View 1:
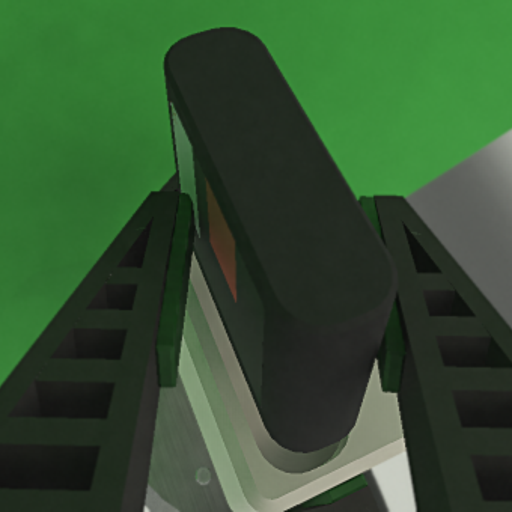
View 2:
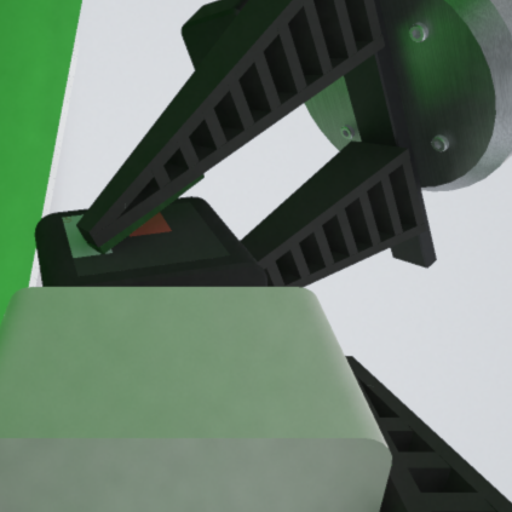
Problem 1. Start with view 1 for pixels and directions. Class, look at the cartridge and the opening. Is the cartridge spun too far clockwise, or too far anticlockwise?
clockwise

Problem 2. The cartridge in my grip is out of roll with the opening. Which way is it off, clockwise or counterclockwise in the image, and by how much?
Clockwise, by 2°.

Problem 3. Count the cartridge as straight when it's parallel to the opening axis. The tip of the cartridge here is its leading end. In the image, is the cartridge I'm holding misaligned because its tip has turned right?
Yes

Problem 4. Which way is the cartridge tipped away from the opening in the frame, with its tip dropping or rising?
dropping

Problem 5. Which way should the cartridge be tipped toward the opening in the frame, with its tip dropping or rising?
rising

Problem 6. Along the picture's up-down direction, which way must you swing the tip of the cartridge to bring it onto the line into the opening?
Upward

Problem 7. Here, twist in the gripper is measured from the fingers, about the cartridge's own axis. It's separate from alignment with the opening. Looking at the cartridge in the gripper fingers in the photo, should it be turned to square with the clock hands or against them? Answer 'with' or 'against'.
with

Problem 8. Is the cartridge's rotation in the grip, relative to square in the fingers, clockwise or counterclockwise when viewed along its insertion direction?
Counterclockwise

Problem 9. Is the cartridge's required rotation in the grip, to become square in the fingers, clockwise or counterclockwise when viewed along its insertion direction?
Clockwise
